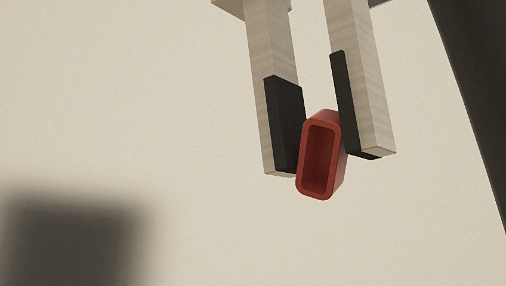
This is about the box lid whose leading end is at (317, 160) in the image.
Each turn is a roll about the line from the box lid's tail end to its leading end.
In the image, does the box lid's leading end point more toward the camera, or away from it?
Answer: toward

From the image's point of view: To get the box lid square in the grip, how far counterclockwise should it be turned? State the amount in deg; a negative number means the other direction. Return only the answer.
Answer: 29

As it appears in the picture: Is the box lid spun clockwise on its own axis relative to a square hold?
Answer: yes

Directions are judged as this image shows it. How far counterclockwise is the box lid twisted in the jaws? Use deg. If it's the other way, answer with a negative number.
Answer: -29

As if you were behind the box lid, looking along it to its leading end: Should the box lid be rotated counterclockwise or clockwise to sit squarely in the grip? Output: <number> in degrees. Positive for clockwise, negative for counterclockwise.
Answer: 29
